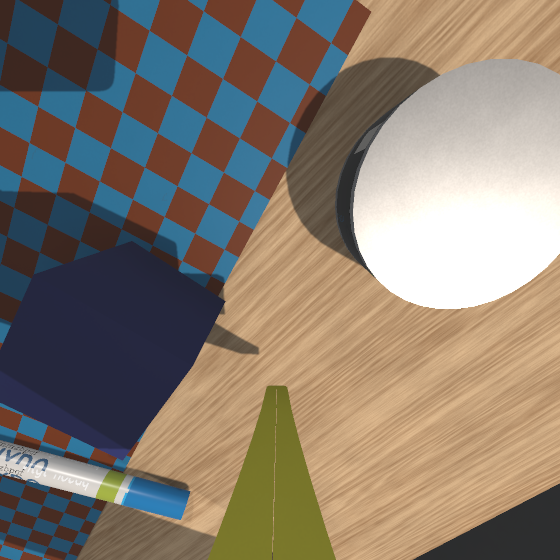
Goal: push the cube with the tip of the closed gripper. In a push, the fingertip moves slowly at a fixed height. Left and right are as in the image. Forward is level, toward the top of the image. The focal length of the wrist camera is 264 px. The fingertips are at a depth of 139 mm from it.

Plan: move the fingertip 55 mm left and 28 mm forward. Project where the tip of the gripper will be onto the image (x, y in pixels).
(165, 341)

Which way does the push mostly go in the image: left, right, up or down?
left

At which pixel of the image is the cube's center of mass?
(127, 338)

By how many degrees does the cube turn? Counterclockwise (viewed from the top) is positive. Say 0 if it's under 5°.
0
